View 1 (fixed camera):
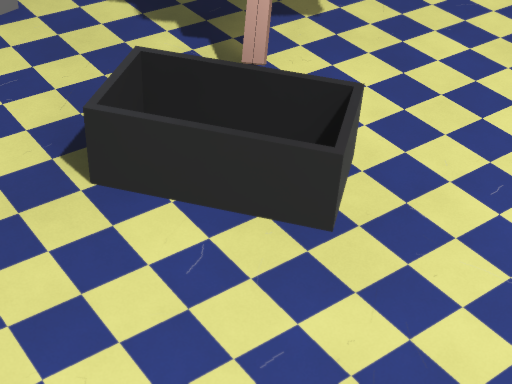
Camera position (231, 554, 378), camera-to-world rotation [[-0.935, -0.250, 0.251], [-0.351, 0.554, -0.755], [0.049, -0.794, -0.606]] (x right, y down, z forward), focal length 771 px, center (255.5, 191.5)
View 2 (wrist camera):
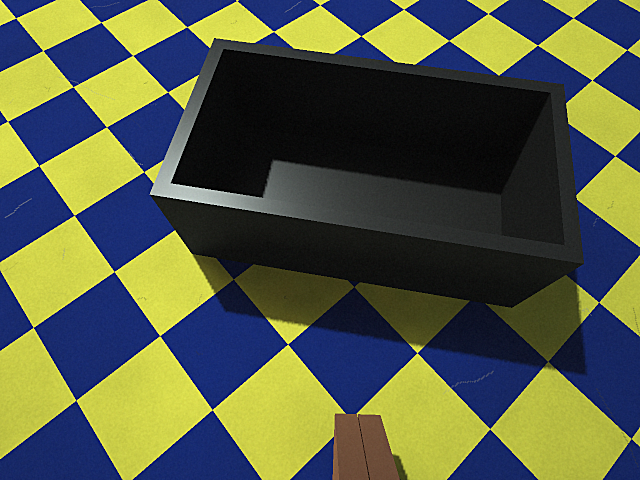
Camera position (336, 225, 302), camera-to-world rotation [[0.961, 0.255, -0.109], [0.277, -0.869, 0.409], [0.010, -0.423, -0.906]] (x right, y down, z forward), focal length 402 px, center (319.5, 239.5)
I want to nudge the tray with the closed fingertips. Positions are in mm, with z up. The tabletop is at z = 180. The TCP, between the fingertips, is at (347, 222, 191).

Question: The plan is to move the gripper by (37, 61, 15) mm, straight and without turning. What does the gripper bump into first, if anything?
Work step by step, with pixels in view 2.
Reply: Path of the gripper's tip: (355, 456) to (552, 249)
Height above the table: 11 mm to 26 mm
After 51 mm, a finger hits the tray at (520, 270).
Answer: The tray

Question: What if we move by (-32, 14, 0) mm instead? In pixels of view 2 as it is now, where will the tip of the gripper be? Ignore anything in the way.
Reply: (253, 360)
